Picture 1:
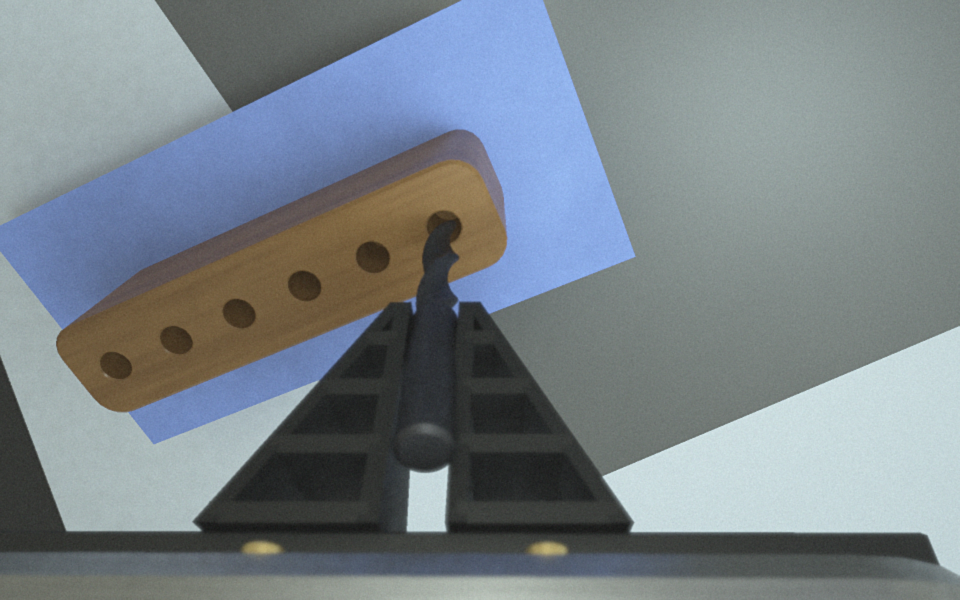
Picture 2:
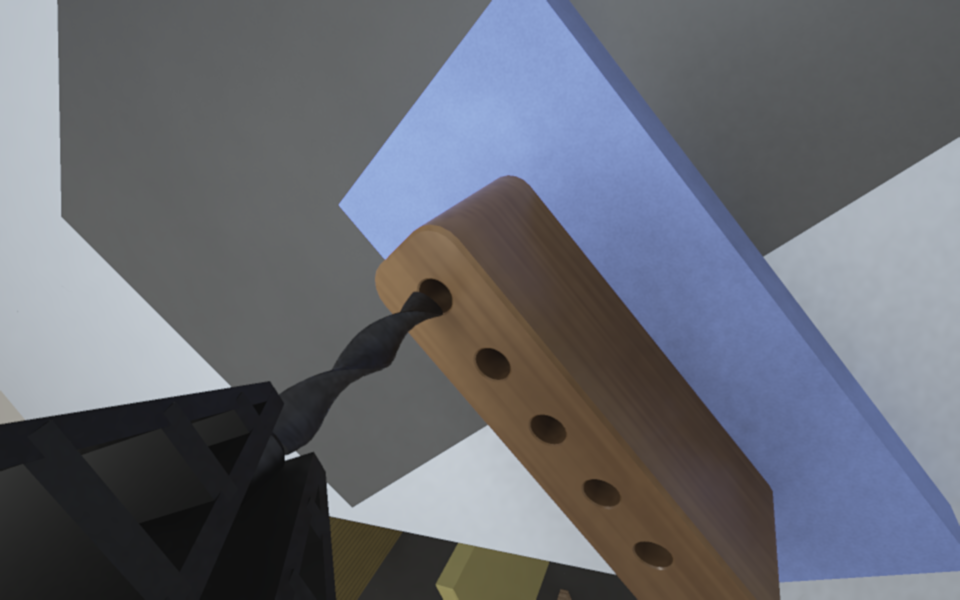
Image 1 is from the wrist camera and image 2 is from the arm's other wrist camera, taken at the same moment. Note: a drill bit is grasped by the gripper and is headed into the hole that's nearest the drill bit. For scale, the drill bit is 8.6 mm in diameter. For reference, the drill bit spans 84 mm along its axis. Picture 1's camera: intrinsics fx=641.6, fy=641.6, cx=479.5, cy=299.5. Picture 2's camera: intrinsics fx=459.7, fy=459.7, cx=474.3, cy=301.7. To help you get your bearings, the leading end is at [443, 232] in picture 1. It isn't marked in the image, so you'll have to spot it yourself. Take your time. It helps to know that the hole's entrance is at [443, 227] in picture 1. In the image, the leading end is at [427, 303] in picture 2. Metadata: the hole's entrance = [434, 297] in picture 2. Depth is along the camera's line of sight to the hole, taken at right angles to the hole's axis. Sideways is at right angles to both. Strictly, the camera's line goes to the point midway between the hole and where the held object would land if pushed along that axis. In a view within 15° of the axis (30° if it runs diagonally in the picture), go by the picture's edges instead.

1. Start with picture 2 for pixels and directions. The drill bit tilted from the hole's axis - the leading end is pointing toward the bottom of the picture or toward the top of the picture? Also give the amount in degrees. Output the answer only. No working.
down, 1 degree
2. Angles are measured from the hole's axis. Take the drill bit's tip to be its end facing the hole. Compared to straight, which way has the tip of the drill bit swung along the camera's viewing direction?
Away from the camera
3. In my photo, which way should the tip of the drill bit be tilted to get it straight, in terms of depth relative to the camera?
Toward the camera
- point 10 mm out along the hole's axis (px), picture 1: [441, 240]
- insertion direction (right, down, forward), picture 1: [0.01, -0.42, 0.91]
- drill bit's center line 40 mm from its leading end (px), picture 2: [297, 415]
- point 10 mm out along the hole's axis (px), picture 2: [410, 318]
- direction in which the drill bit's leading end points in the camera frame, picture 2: [0.42, -0.43, 0.80]
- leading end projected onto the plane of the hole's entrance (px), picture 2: [434, 297]
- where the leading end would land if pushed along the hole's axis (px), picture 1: [443, 228]
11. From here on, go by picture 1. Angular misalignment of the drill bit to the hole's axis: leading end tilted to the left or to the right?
left
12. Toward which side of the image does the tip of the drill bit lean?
Left
